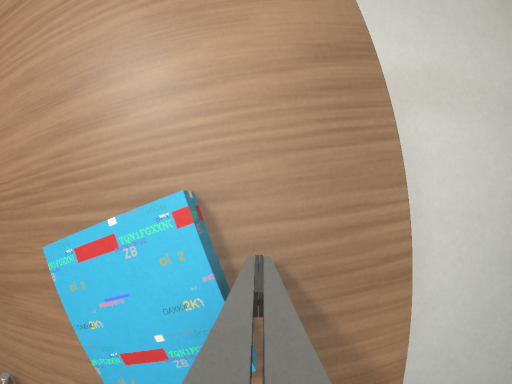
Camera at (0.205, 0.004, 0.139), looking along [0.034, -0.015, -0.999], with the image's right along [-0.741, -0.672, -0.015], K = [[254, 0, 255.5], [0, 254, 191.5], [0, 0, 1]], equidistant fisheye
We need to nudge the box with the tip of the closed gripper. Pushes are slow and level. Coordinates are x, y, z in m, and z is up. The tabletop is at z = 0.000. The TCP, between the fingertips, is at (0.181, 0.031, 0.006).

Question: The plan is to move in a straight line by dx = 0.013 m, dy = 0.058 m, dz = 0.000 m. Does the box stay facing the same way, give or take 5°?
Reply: No.

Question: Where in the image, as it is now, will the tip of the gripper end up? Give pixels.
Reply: (175, 319)

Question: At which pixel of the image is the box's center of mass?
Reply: (139, 306)

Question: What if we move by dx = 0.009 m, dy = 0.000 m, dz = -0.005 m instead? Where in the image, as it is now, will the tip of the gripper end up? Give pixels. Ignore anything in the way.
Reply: (246, 254)

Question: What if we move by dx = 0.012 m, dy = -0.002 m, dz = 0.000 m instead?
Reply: (244, 250)

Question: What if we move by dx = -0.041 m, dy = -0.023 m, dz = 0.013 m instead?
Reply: (347, 291)
